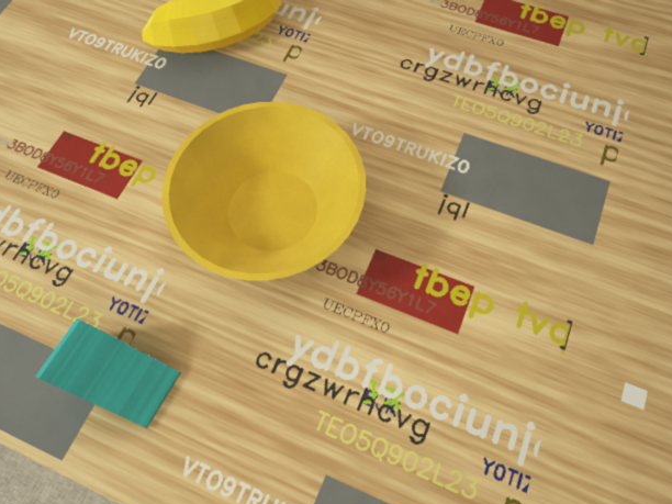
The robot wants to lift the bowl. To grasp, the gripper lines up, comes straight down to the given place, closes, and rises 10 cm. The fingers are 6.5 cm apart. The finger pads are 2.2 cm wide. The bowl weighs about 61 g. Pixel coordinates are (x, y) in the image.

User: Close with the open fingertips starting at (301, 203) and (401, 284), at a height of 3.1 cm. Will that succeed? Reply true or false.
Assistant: false
